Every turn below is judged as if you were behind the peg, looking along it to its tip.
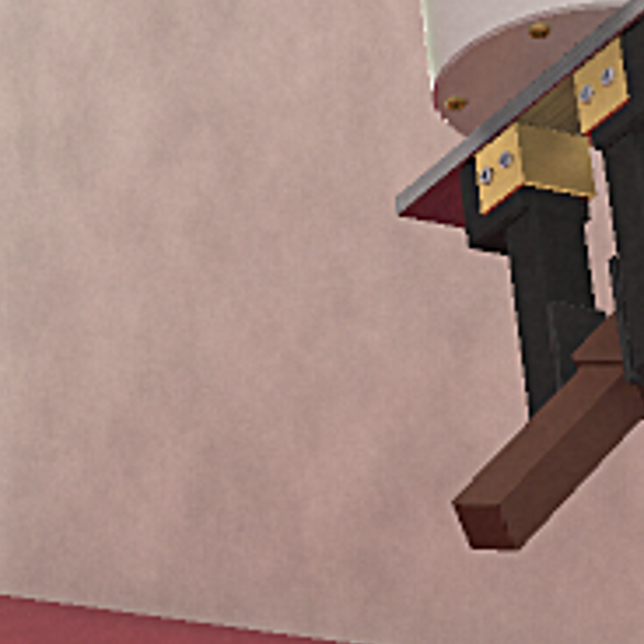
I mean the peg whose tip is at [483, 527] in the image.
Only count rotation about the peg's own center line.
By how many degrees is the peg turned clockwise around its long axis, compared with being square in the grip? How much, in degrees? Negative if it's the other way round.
-28
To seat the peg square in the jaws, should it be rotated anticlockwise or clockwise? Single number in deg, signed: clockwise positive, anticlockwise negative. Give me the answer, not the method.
28
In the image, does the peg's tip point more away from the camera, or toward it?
Toward
